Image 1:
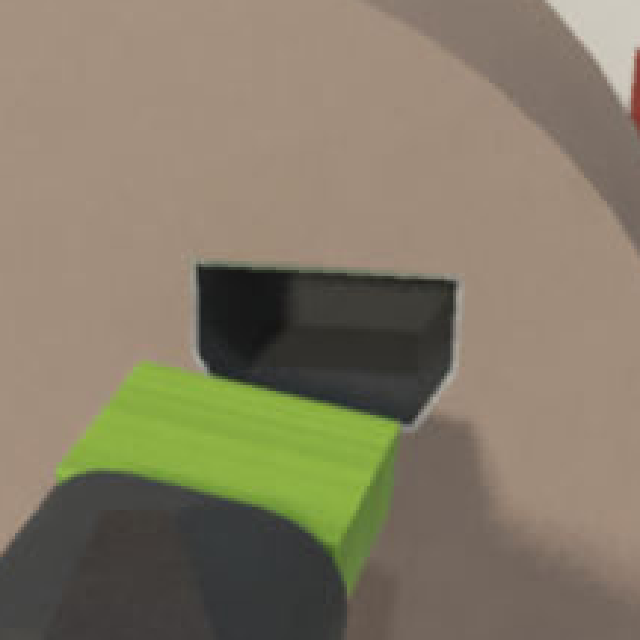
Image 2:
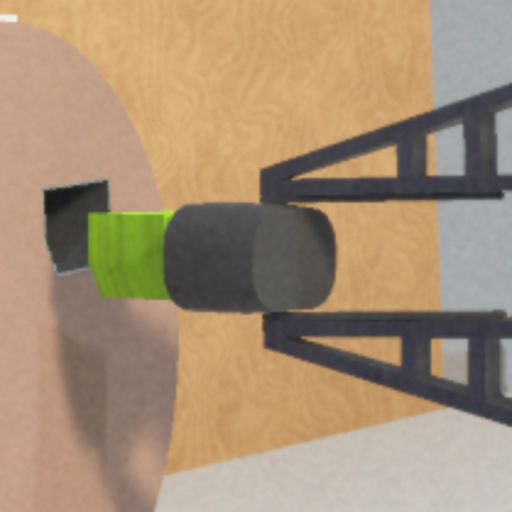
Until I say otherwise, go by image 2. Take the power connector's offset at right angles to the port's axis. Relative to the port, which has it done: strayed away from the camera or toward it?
toward
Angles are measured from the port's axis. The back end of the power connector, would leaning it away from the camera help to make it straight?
Yes
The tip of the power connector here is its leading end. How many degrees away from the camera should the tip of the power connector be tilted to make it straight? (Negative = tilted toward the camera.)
-11.2°
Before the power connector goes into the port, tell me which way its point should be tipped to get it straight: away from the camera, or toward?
Toward
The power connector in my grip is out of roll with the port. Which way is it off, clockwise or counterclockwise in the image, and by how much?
Clockwise, by 4.2°.
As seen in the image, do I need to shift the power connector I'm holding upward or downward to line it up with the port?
upward
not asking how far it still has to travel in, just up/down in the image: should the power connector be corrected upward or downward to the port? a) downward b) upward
b
